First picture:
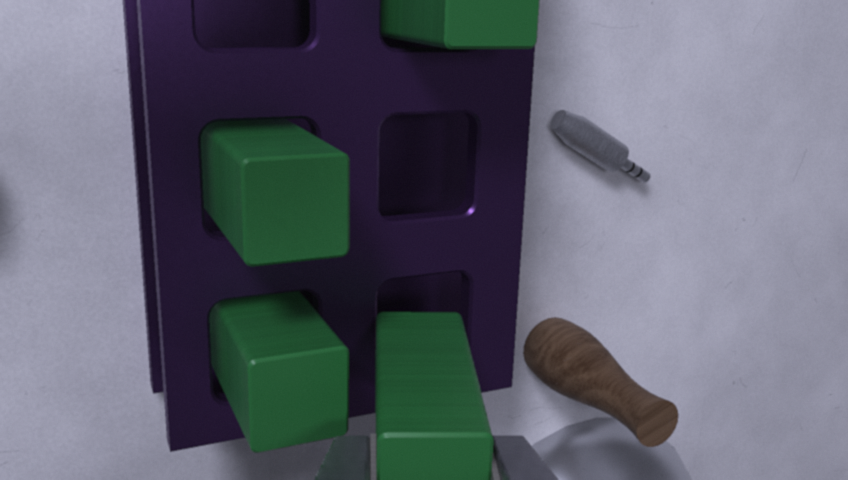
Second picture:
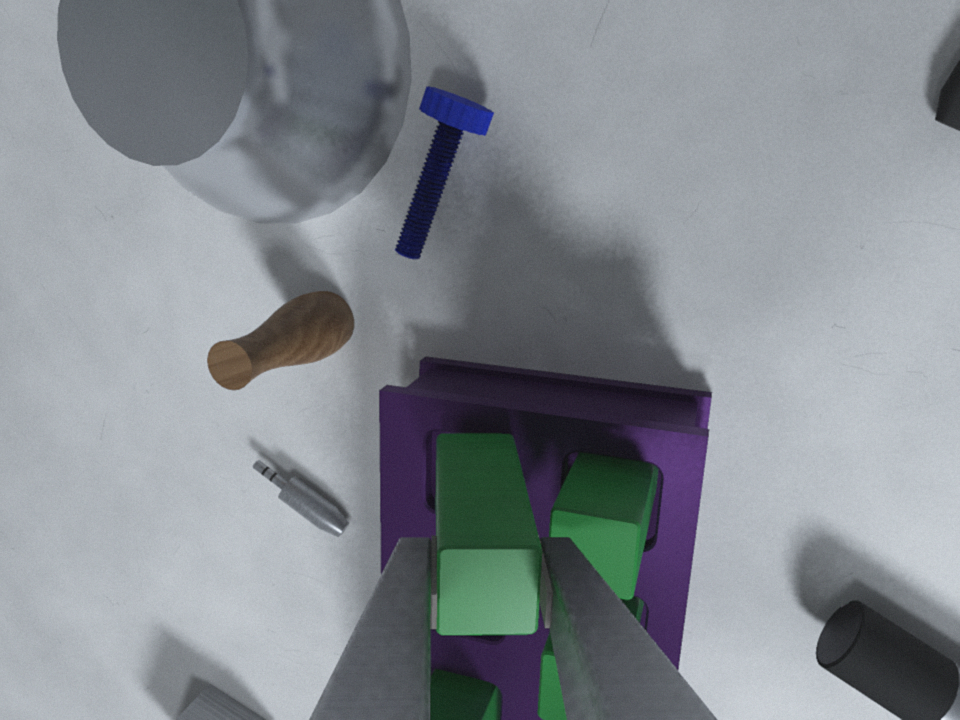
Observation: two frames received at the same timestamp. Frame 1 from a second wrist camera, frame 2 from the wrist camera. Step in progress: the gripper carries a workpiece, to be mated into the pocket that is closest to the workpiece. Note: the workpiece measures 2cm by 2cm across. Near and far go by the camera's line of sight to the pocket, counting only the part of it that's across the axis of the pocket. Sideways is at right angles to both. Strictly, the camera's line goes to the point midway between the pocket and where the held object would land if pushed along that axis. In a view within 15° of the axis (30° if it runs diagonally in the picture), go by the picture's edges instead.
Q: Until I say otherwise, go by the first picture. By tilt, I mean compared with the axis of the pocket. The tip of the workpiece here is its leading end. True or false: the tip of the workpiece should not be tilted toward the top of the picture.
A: True

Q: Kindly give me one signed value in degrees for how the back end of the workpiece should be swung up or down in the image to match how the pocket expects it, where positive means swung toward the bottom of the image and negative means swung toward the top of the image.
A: -15°

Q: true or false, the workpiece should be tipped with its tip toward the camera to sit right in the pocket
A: true

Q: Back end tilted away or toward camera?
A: toward

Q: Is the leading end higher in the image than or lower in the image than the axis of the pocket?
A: Lower

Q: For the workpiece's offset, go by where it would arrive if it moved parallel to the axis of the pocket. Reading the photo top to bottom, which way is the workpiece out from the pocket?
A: Toward the bottom

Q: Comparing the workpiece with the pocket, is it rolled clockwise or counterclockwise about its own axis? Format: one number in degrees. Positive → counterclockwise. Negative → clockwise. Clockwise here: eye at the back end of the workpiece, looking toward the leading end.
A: 0

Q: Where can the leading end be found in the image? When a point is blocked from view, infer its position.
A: [418, 350]

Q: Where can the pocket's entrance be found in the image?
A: [424, 324]

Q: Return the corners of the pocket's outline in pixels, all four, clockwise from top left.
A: [378, 282], [471, 270], [467, 362], [376, 377]

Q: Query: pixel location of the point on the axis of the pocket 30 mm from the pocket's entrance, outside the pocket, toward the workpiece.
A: [483, 376]

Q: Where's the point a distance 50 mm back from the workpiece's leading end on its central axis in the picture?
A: [432, 468]

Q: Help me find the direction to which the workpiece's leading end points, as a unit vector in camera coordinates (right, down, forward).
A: [-0.06, -0.30, 0.95]

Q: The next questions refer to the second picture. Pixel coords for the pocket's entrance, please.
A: [466, 477]

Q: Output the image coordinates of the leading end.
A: [474, 468]

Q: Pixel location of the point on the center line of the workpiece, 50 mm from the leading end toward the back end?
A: [486, 576]

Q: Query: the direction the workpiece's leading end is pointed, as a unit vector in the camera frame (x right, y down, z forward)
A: [-0.06, -0.30, 0.95]

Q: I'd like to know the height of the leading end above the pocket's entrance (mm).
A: 3.5 mm

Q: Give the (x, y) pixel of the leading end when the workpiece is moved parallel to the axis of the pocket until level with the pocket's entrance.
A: [478, 462]

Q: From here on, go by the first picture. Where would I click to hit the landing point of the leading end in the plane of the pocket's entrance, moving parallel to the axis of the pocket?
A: [412, 344]
